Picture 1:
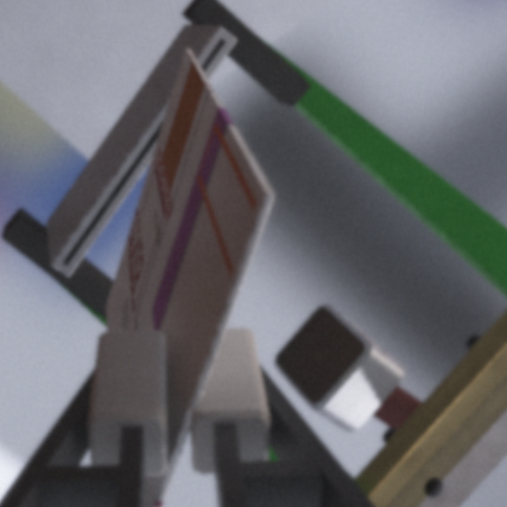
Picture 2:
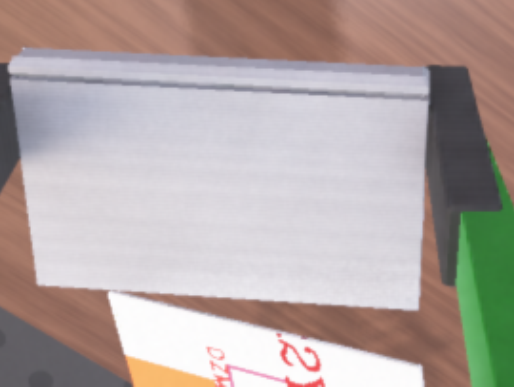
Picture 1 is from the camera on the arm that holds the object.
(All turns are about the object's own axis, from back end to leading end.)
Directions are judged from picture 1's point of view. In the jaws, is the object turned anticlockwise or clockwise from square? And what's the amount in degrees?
clockwise, 19 degrees

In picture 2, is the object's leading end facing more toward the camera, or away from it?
toward

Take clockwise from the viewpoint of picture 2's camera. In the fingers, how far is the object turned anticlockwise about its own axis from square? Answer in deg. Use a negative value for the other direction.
+19
